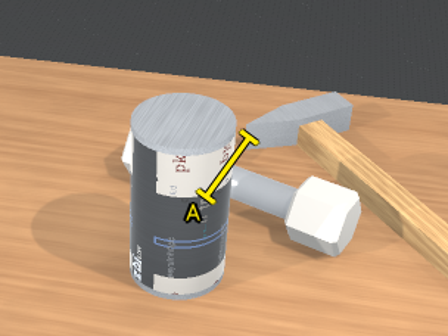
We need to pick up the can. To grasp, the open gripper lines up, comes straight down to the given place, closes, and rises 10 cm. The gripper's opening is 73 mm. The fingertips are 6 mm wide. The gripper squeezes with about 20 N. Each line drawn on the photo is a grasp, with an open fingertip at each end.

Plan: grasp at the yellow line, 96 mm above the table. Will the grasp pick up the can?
No.
